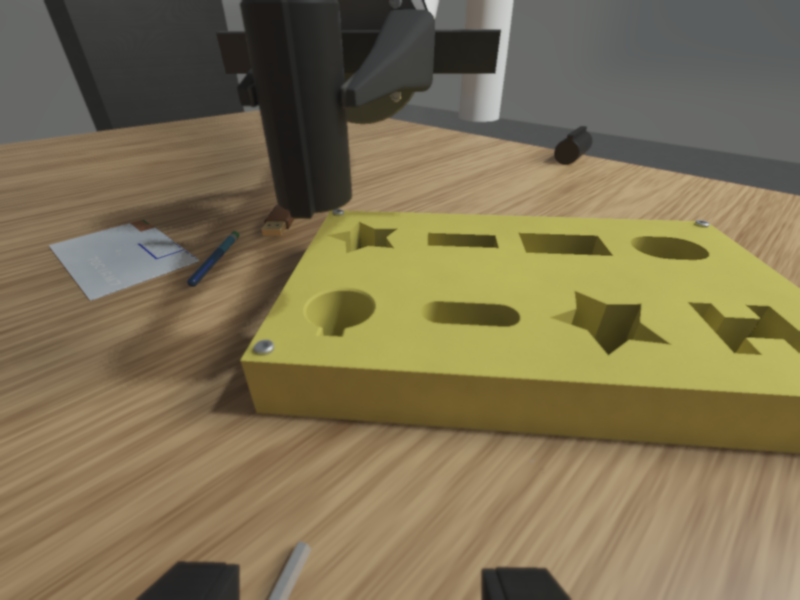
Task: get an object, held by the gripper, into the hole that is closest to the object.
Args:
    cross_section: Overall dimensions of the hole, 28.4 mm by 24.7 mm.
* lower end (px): (315, 199)
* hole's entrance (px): (339, 306)
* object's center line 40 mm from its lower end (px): (295, 45)
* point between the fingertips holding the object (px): (296, 97)
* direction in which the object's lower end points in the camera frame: [0.01, 0.81, 0.59]
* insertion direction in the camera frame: [0.01, 0.82, 0.57]

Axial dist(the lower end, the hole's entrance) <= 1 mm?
no
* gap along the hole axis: 39.4 mm
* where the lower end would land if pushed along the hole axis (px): (328, 303)
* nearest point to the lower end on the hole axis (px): (329, 201)

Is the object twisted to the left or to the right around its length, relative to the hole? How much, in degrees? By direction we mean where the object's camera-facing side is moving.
0°

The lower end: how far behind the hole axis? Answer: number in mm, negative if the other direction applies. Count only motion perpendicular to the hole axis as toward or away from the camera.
2.8

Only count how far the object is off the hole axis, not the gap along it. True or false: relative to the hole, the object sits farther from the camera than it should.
True

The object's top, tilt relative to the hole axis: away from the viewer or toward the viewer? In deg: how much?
toward, 1°
